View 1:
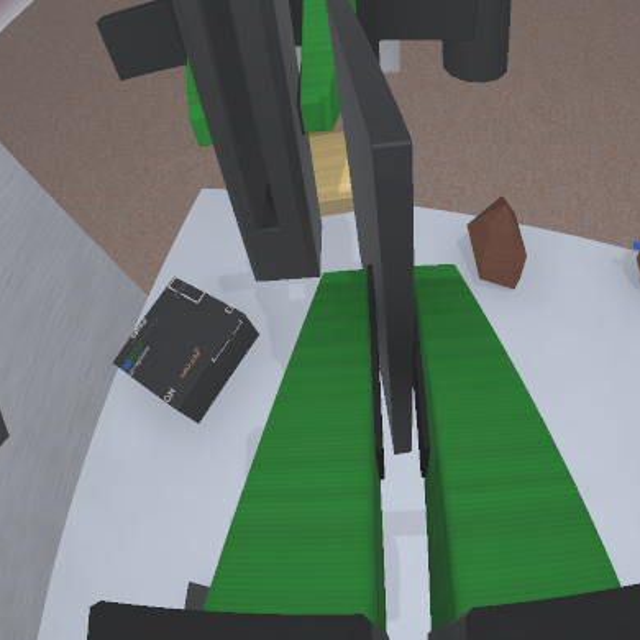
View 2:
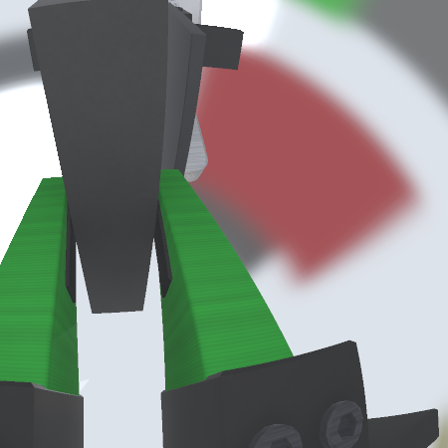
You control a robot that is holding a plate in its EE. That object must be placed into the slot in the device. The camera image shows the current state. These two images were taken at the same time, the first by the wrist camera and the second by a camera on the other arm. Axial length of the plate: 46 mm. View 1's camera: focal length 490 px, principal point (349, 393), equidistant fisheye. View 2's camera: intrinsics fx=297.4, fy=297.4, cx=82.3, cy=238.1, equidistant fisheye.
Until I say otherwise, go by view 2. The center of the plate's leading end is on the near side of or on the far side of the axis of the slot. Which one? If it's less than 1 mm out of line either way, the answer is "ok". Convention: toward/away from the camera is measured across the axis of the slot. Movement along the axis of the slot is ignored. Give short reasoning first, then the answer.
Leading end at (183, 150), slot at (106, 183)
Gap along the axis ≈ 0.4 mm
Pushed straight in, it lands at (183, 151)
Its miss has a component of 15.6 px to the near side
Scale that way ≈ 3.19 px/mm
Offset = 15.6 / 3.19 = 4.9 mm
So: near side
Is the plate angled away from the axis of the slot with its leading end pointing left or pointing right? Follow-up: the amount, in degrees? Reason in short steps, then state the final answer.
Leading end at (183, 150)
30 mm back along its center line: (168, 95)
If it were straight, that would be at (158, 95)
The difference has a component of 9.0 px right
At about 3.13 px/mm, that's 9.0 / 3.13 = 2.9 mm
Its rear end leans asin(2.9 / 30) = 6° that way, so its leading end points left
So: left, 6°
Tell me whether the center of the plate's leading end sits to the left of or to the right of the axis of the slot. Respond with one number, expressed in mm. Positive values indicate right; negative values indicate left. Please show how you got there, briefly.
Leading end at (183, 150), slot at (106, 183)
Gap along the axis ≈ 0.4 mm
Pushed straight in, it lands at (183, 151)
Its miss has a component of 82.6 px right
Scale that way ≈ 4.14 px/mm
Offset = 82.6 / 4.14 = 20.0 mm
So: 20.0
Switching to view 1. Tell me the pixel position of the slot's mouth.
(239, 109)
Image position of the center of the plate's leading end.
(353, 142)
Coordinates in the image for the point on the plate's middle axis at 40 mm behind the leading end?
(392, 317)
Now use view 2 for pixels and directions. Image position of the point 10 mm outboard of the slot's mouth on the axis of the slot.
(105, 159)
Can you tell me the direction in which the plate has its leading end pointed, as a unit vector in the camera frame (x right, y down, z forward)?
[-0.10, 0.80, -0.60]
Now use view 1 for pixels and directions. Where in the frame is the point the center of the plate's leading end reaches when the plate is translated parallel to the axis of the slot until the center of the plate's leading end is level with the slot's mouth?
(353, 141)
